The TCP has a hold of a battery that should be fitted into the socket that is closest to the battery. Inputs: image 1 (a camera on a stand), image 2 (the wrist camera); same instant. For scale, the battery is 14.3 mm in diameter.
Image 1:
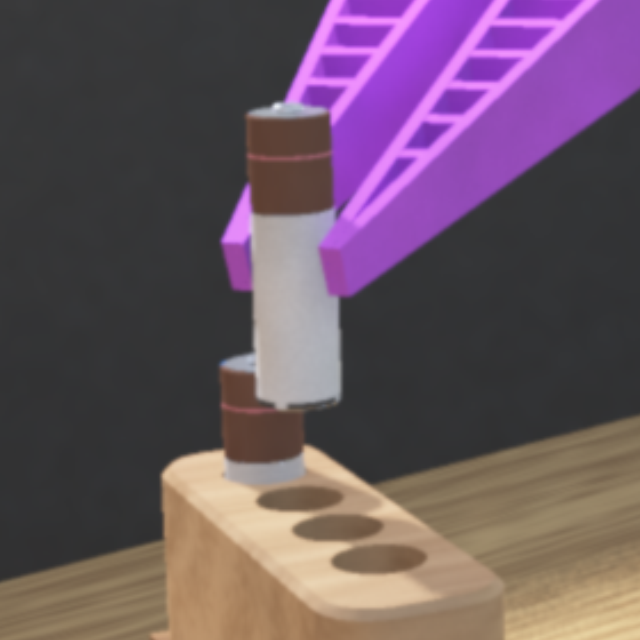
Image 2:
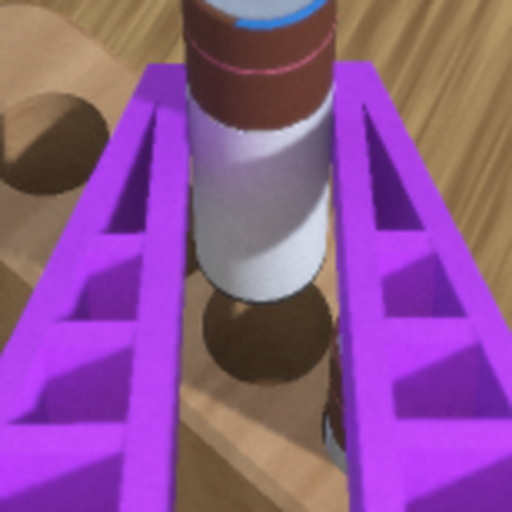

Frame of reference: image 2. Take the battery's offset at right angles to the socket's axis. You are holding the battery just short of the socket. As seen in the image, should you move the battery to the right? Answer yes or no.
Yes
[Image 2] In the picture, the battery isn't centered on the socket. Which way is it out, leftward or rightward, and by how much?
Leftward, 0.7 mm
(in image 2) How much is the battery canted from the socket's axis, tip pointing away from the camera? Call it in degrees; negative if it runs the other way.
0
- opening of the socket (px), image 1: [299, 498]
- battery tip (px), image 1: [299, 400]
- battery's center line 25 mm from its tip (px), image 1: [294, 257]
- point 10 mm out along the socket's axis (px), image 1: [297, 442]
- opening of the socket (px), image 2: [267, 324]
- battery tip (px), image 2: [260, 247]
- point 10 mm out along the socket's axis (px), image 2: [267, 282]
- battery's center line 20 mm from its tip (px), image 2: [260, 147]
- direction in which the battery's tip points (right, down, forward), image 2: [-0.01, 0.66, 0.75]
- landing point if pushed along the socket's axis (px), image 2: [261, 323]
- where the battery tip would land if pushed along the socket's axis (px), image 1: [303, 499]
